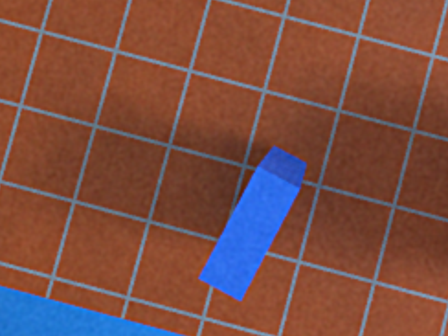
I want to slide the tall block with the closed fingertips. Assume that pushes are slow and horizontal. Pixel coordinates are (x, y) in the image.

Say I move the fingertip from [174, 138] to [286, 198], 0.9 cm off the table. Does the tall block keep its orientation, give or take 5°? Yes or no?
No
